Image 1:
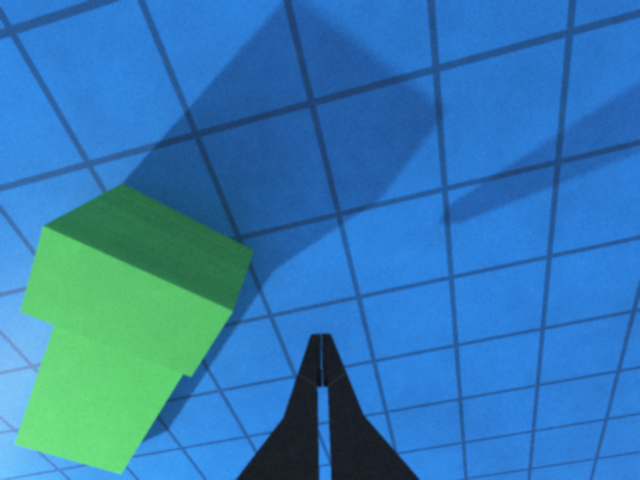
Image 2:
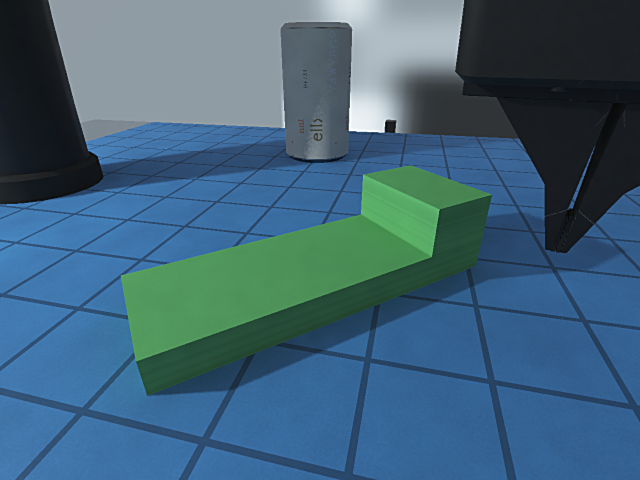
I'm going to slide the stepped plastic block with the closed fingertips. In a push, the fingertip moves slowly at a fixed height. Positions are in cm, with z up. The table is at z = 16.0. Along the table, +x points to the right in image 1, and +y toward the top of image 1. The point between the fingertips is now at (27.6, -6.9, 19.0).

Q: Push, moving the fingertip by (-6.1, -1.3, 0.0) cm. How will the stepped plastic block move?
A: It slides along with almost no turn.

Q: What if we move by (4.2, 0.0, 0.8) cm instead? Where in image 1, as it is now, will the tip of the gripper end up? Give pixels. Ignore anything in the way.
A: (436, 352)
